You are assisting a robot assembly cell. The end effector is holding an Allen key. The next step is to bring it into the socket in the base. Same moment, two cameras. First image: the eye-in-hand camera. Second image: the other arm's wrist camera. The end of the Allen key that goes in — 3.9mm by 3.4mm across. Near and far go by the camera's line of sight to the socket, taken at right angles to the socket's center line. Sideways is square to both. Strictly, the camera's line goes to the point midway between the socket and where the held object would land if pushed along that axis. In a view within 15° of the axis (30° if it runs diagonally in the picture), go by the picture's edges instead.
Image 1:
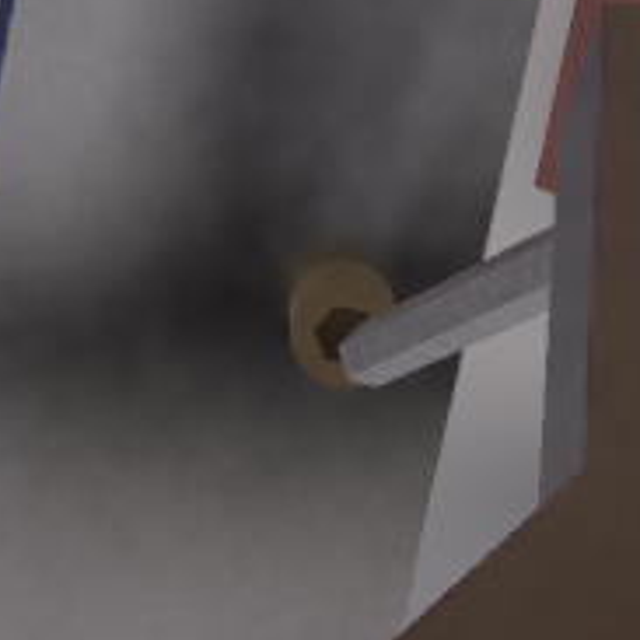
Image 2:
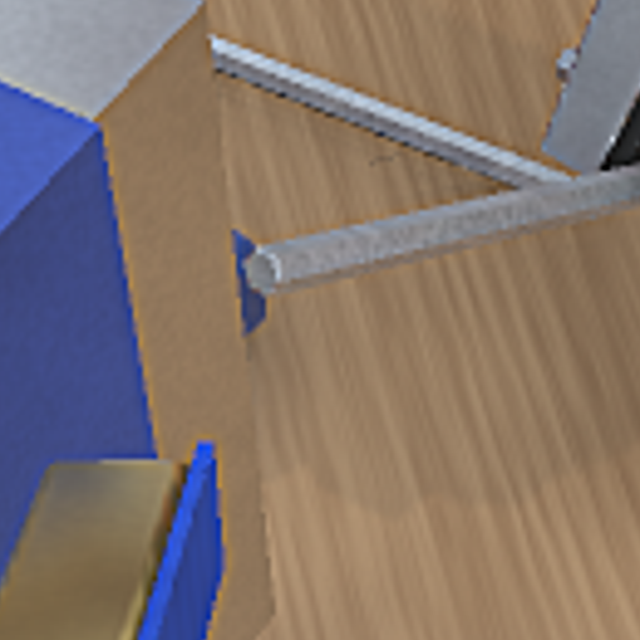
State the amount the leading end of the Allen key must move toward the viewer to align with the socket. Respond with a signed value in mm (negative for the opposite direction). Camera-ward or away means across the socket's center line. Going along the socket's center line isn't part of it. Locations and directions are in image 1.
-0.6

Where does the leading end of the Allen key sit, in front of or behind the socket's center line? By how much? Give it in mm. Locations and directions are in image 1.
0.6 mm in front

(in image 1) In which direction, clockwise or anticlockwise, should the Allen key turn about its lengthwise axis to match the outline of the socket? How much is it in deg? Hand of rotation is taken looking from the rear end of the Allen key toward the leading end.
7° anticlockwise

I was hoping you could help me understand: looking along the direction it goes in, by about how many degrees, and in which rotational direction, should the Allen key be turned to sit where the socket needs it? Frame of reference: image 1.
7° counterclockwise

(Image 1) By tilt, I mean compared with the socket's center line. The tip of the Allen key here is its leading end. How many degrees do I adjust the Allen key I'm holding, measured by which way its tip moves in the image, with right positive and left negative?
22°

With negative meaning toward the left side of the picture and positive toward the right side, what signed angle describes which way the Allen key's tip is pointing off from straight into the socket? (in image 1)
-22°

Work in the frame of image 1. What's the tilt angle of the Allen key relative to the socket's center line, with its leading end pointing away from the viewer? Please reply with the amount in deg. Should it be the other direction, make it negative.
24
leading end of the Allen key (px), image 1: (365,356)
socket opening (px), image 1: (345,335)
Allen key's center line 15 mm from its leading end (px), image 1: (459,312)
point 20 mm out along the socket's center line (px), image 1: (361,441)
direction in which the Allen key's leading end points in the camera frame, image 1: [-0.31, 0.33, 0.89]
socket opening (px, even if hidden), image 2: (197,323)
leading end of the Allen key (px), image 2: (260,272)
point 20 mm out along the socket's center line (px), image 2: (343,150)
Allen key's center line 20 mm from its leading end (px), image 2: (427,234)
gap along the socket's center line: 7.0 mm
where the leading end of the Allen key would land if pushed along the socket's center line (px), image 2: (207,336)
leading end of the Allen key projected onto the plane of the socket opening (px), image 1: (359,323)

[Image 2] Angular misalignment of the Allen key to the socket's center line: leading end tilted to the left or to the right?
left
